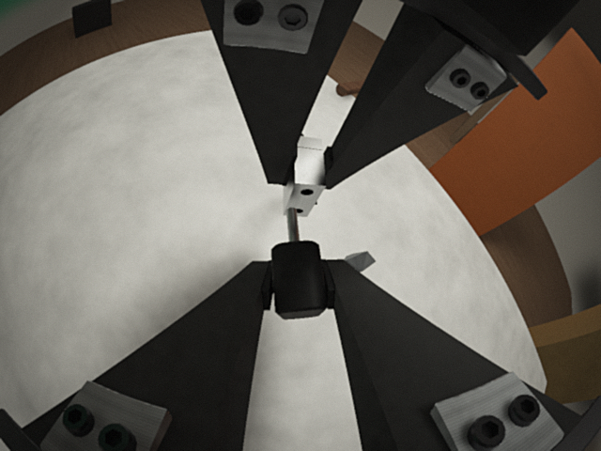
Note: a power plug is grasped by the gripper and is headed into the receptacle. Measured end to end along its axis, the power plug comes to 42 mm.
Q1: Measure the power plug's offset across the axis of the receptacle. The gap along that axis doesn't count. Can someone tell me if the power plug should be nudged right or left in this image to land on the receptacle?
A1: It should be nudged right.

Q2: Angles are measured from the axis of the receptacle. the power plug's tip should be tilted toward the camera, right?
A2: yes

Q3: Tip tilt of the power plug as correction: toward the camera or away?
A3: As correction, the tip should be tilted 5° toward the camera.

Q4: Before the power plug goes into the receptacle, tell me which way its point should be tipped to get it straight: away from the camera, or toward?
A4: Toward

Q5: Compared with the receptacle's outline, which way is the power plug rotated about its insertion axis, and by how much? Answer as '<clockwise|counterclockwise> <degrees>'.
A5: counterclockwise 12

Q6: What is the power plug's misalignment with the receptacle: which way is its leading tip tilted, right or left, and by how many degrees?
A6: Left, 4 degrees

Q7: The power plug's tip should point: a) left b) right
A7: b

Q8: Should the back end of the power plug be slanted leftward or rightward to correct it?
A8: It should be slanted leftward.
